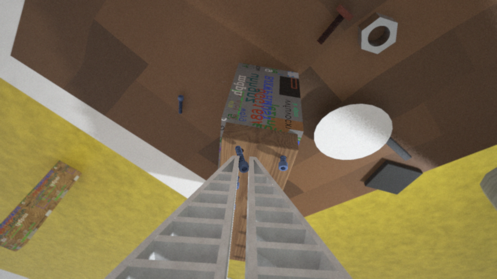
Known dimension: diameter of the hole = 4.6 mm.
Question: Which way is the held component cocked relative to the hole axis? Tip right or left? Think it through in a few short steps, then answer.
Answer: Tip at (237, 147)
20 mm back along its center line: (243, 165)
If it were straight, that would be at (233, 170)
The difference has a component of 9.0 px right
At about 1.65 px/mm, that's 9.0 / 1.65 = 5.5 mm
Its back end leans asin(5.5 / 20) = 16° that way, so its tip points left
Answer: left

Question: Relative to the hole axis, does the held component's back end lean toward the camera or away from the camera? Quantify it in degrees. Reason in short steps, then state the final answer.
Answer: Tip at (237, 147)
20 mm back along its center line: (243, 165)
If it were straight, that would be at (233, 170)
The difference has a component of 5.0 px toward the camera
At about 1.08 px/mm, that's 5.0 / 1.08 = 4.6 mm
Its back end leans asin(4.6 / 20) = 13° that way, so its tip points away from the camera
Answer: 13° toward

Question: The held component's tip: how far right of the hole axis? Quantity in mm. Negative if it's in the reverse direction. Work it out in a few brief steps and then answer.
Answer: Tip at (237, 147), hole at (240, 150)
Gap along the axis ≈ 2.5 mm
Pushed straight in, it lands at (238, 145)
Its miss has a component of 3.2 px left
Scale that way ≈ 1.46 px/mm
Offset = 3.2 / 1.46 = 2.2 mm
Answer: -2.2

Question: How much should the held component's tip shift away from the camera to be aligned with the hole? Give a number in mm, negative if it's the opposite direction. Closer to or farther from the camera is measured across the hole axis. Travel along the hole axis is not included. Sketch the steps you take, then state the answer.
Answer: Tip at (237, 147), hole at (240, 150)
Gap along the axis ≈ 2.5 mm
Pushed straight in, it lands at (238, 145)
Its miss has a component of 4.6 px toward the camera
Scale that way ≈ 1.03 px/mm
Offset = 4.6 / 1.03 = 4.5 mm
Answer: 4.5

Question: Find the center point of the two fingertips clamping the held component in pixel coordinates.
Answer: (243, 163)

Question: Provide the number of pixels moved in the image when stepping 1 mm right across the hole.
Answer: 1.5

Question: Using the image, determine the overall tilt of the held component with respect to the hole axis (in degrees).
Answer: 21
